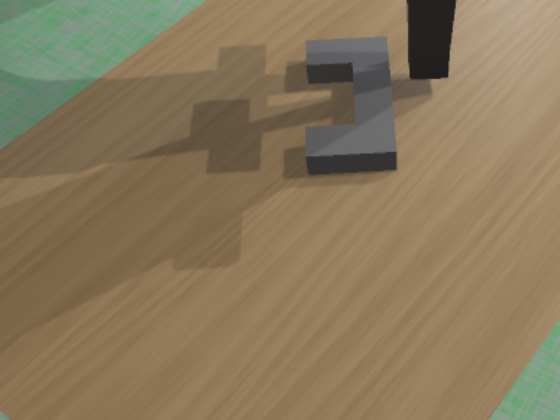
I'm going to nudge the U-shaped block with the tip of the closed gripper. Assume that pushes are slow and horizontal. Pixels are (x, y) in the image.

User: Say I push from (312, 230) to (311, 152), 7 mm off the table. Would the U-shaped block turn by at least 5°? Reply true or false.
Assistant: true
